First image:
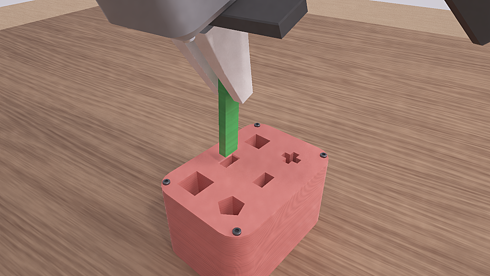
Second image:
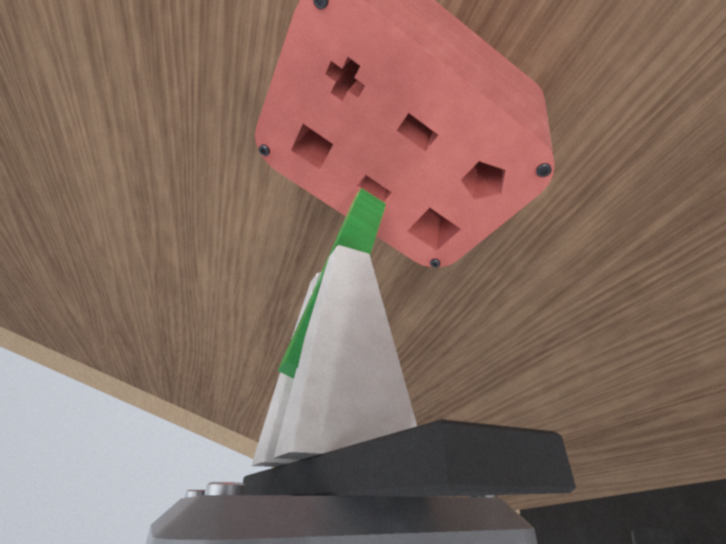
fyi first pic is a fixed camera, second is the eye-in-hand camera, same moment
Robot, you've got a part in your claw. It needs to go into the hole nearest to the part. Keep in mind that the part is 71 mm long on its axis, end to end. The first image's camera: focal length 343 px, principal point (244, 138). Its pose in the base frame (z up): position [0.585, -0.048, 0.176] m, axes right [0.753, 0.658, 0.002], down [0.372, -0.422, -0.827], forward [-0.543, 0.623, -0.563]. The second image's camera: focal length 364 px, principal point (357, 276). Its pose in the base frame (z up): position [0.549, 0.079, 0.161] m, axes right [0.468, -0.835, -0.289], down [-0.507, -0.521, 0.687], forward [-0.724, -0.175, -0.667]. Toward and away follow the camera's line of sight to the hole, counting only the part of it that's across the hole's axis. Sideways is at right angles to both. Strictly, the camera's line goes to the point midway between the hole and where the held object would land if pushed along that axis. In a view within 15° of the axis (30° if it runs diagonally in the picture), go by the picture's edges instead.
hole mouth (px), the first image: (229, 160)
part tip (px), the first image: (228, 151)
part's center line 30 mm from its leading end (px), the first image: (228, 108)
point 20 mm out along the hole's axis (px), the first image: (228, 132)
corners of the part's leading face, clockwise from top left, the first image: (219, 153), (231, 145), (237, 149), (225, 157)
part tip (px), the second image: (370, 201)
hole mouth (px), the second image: (374, 190)
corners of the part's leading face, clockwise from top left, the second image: (361, 187), (386, 203), (378, 213), (354, 198)
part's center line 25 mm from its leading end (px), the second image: (353, 244)
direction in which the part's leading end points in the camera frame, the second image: [0.22, -0.66, 0.71]
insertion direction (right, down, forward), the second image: [0.29, -0.69, 0.67]
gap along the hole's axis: 6.9 mm
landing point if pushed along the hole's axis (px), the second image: (375, 190)
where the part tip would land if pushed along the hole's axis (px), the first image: (228, 160)
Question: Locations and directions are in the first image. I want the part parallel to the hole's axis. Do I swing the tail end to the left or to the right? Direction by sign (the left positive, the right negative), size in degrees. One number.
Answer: 1.7
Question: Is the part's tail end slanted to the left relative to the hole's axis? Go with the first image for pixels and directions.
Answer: no
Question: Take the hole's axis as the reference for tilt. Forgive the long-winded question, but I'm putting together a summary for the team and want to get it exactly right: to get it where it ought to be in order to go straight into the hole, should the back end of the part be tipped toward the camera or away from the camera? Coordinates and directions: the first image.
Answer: Away
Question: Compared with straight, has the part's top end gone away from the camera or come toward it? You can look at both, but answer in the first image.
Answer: Toward
